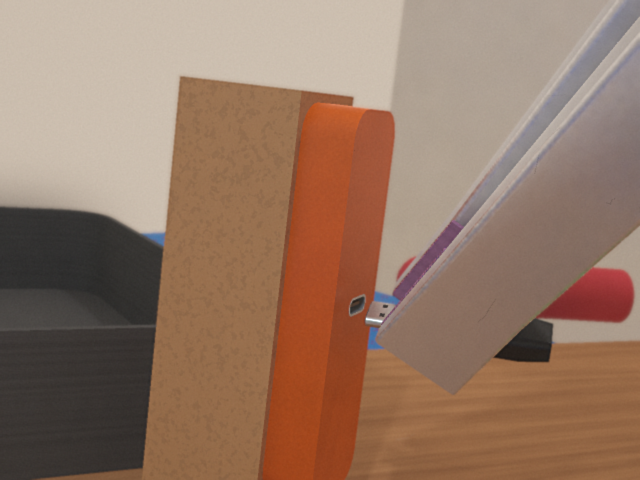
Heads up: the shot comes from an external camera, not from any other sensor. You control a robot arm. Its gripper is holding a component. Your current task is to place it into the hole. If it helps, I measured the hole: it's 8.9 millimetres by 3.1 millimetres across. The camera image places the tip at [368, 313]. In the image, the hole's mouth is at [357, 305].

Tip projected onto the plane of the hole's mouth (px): [350, 309]
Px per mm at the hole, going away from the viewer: 1.5
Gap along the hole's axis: 0.42 cm
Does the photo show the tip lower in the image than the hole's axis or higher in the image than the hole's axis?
Lower
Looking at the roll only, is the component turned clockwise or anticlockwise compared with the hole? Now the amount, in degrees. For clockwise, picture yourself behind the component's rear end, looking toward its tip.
19.4° anticlockwise
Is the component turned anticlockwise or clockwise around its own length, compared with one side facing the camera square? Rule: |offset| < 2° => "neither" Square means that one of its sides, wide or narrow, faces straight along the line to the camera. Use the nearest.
Anticlockwise
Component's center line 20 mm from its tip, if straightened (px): [458, 332]
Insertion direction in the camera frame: [-0.91, -0.17, 0.38]
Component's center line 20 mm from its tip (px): [461, 328]
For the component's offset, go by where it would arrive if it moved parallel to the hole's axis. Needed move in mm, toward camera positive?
-3.9 mm
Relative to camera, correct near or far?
Far
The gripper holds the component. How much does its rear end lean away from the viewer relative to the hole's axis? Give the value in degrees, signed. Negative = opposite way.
10.3
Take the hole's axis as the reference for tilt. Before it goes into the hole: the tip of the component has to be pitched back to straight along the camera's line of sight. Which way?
Away from the lens
